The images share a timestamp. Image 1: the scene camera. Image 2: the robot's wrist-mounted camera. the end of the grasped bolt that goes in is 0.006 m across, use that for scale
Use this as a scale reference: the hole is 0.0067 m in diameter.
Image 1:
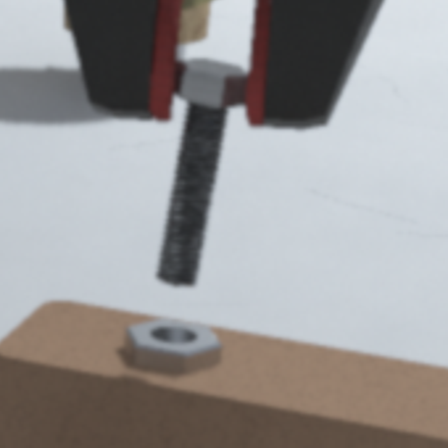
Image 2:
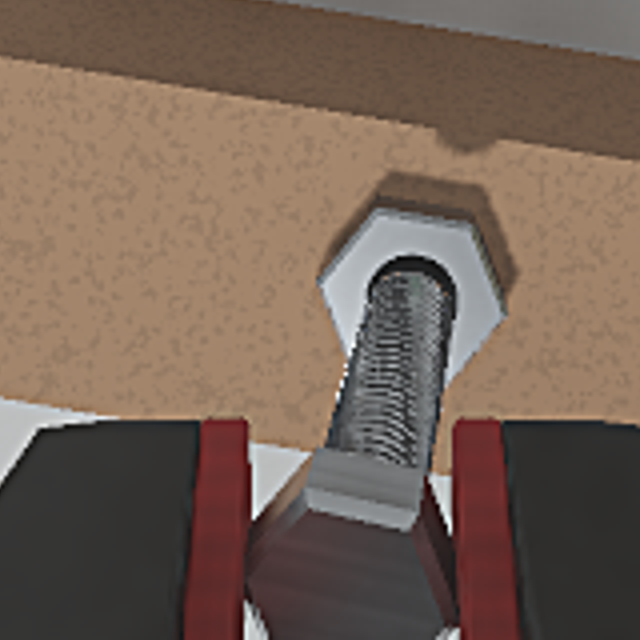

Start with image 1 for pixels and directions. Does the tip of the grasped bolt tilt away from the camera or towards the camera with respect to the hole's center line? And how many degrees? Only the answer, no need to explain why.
towards, 0.8°

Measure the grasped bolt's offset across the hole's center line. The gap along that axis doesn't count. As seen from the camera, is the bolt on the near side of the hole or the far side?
near
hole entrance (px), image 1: (173, 334)
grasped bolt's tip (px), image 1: (176, 280)
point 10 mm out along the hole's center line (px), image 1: (179, 266)
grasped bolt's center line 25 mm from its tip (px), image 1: (208, 102)
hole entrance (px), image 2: (412, 300)
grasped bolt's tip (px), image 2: (409, 313)
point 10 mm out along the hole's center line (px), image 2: (410, 365)
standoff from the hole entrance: 8.9 mm
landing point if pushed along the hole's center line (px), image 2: (410, 259)
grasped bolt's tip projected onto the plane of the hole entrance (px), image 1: (171, 342)
